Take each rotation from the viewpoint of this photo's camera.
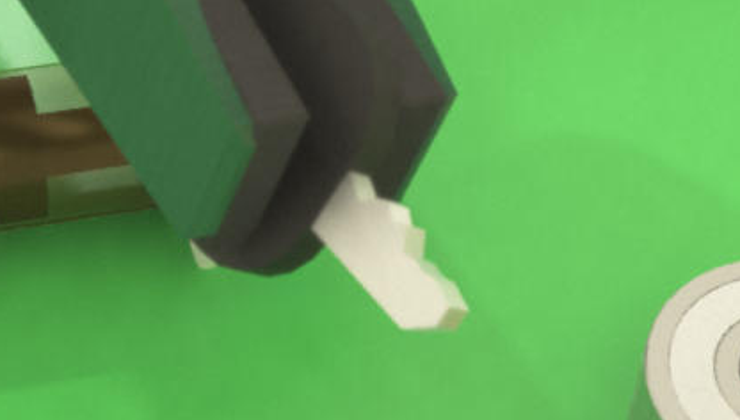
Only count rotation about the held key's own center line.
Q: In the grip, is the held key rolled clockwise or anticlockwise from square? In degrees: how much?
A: 24 degrees clockwise

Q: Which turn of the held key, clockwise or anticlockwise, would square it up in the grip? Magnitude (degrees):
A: 24 degrees anticlockwise

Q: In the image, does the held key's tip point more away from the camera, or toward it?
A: toward
